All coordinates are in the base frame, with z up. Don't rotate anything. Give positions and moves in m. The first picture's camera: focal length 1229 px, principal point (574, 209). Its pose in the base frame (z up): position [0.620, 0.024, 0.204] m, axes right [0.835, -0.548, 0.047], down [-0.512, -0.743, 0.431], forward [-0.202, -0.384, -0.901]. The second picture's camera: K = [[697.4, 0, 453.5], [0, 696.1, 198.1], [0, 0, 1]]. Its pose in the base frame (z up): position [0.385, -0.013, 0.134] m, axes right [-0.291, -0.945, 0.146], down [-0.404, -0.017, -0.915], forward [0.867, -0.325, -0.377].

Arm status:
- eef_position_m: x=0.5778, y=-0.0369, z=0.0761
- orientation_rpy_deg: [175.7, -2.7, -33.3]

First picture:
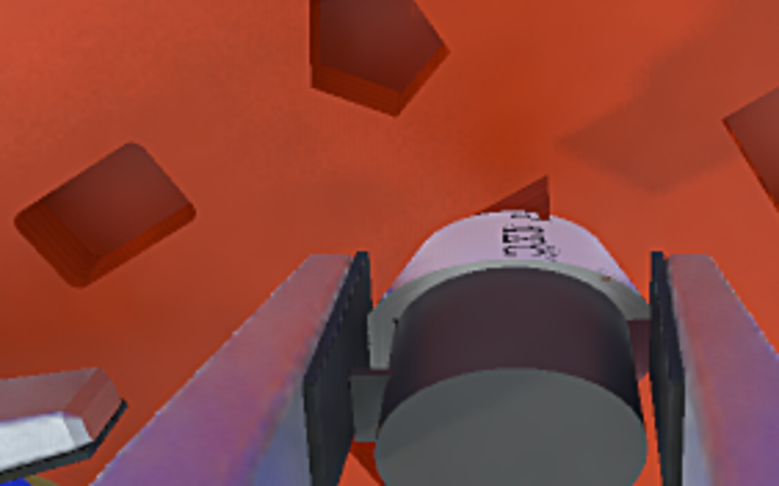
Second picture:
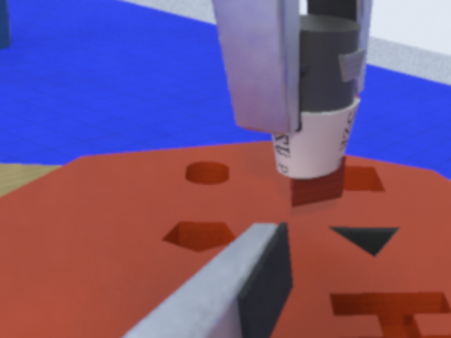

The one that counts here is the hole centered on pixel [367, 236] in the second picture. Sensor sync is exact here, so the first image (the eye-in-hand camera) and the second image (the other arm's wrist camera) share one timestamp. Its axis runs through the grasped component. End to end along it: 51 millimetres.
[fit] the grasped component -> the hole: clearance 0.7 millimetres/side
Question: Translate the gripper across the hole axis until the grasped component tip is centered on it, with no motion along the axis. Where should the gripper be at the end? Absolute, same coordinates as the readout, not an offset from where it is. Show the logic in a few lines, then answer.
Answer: Now at x=0.5778, y=-0.0369, z=0.0761
Move by x=-0.0042, y=-0.0183, z=0.0000
x: 0.5778 - 0.0042 = 0.5736
y: -0.0369 - 0.0183 = -0.0552
z: 0.0761 + 0.0000 = 0.0761
=> x=0.5736, y=-0.0552, z=0.0761

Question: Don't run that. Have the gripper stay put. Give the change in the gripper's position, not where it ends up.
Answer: x=0.0000, y=0.0000, z=0.0000
